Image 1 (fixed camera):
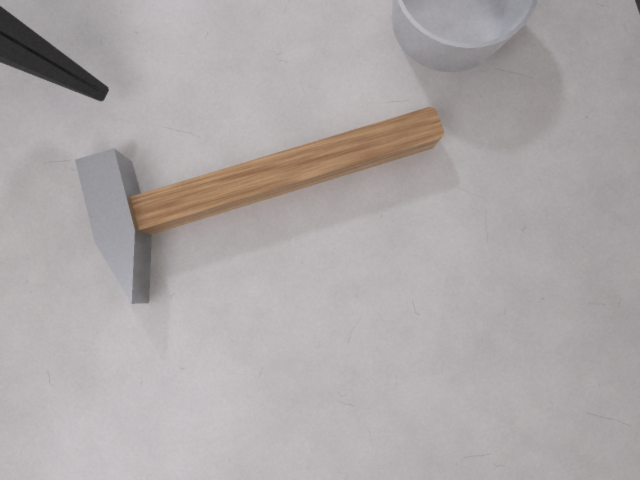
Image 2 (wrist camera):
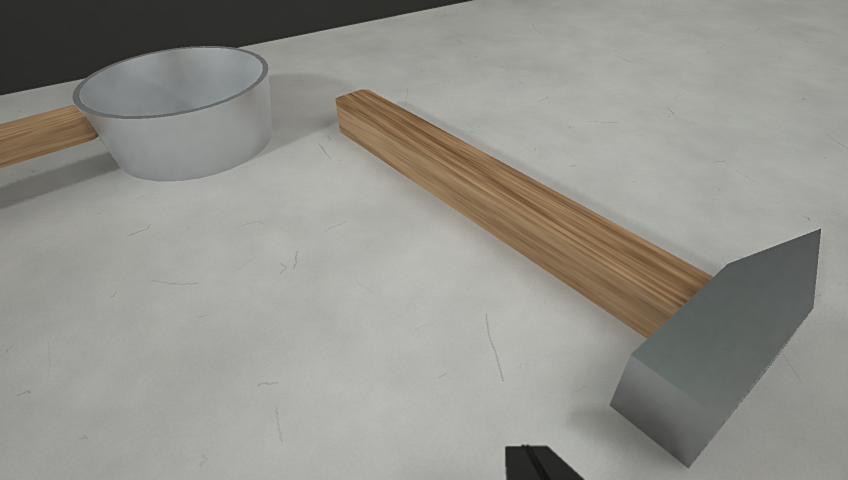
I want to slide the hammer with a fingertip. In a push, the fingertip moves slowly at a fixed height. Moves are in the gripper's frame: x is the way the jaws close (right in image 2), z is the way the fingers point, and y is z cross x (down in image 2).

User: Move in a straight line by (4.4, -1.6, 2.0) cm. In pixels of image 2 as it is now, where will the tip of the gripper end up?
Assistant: (646, 373)

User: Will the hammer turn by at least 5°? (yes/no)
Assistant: no
